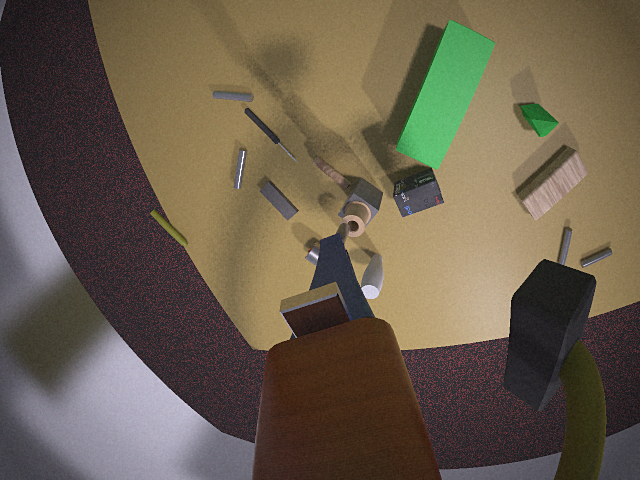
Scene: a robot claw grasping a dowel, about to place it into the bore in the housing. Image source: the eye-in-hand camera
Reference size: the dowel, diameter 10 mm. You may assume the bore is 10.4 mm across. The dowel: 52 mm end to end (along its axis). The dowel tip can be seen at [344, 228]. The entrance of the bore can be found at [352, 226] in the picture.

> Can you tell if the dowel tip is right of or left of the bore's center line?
left
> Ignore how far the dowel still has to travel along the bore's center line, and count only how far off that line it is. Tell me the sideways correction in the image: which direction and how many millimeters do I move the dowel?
Right, 5.4 mm
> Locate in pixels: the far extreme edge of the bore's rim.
[350, 231]
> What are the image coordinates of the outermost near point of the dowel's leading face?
[346, 223]
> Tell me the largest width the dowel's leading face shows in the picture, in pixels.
12
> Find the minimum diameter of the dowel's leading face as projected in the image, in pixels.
10
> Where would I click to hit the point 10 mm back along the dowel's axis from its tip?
[342, 234]
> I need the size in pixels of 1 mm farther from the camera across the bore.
1.0
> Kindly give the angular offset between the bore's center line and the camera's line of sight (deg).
30
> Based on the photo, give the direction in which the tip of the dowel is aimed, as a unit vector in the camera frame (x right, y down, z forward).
[0.28, -0.50, 0.82]
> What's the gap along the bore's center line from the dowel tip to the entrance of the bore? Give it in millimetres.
7.1 mm
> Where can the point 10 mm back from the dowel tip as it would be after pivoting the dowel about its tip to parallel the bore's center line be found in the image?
[342, 234]
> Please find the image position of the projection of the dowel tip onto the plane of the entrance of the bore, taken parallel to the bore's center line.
[346, 224]
